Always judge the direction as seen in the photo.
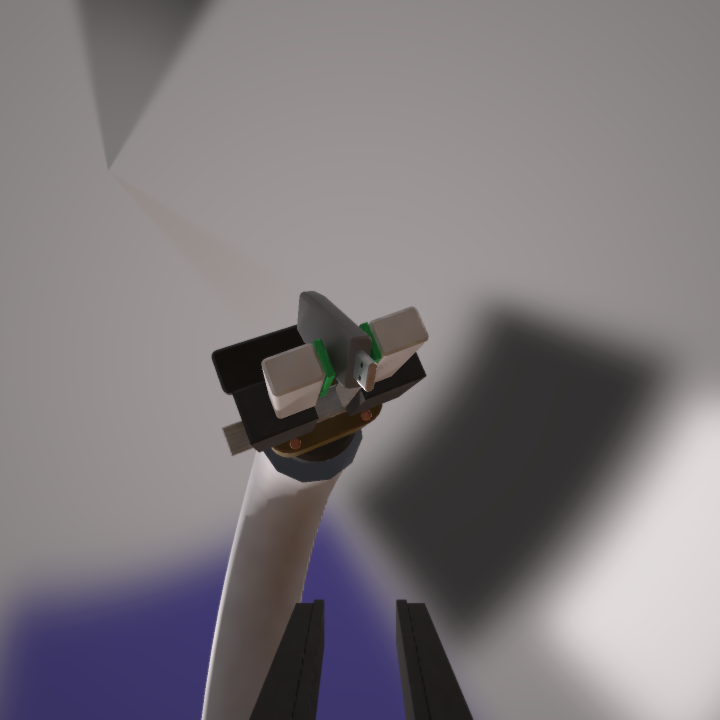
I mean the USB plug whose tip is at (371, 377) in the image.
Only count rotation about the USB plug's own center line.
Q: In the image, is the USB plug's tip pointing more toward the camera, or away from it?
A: Toward
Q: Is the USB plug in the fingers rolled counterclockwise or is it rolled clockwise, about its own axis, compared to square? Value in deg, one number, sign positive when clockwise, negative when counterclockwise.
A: 19
